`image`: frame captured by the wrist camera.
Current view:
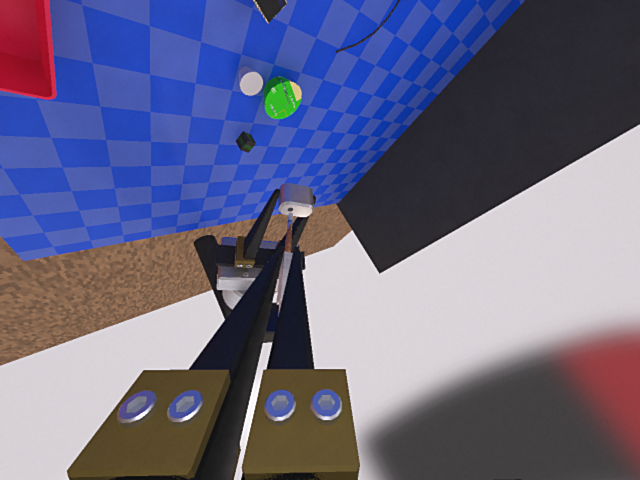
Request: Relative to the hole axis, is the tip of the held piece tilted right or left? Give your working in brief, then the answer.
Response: Tip at (290, 214)
50 mm back along its center line: (284, 286)
If it were straight, that would be at (293, 290)
The difference has a component of 8.2 px left
At about 1.84 px/mm, that's 8.2 / 1.84 = 4.5 mm
Its rear end leans asin(4.5 / 50) = 5° that way, so its tip points right
So: Right
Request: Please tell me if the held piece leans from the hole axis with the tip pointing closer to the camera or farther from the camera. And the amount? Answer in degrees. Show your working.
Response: If it were straight, the held piece would be seen about 58° from end-on
It's seen about 50° from end-on
Its rear end leans 58 - 50 = 8° closer to the camera, so its tip points farther from the camera
So: Farther, 8°
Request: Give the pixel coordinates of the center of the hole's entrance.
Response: (290, 209)
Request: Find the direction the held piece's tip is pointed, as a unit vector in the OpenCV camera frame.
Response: [-0.01, -0.83, 0.56]
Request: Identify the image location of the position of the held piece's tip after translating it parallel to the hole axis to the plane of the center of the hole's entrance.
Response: (290, 209)
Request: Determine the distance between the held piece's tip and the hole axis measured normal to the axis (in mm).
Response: 0.1 mm
